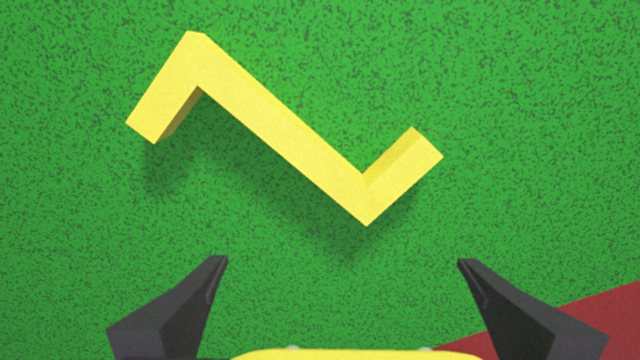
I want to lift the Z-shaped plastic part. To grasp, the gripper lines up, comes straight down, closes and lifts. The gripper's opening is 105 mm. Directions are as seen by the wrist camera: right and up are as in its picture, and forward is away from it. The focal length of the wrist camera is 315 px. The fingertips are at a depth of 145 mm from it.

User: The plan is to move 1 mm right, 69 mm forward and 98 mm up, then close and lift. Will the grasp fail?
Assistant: Yes

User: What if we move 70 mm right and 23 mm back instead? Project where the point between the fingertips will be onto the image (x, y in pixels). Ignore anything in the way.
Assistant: (527, 274)

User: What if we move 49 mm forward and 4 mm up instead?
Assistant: (336, 232)
